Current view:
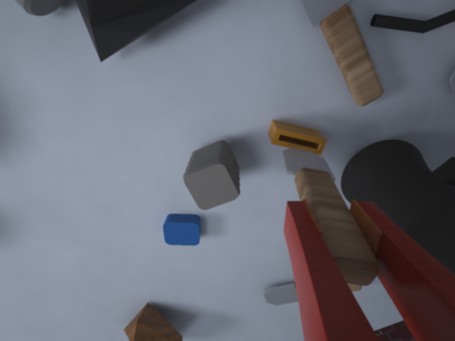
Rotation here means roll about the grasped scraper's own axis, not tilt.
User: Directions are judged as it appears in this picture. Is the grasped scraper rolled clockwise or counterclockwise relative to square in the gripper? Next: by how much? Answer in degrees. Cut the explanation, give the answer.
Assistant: 8° clockwise
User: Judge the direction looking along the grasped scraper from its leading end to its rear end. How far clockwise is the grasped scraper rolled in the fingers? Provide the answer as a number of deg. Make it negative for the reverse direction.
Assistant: -8
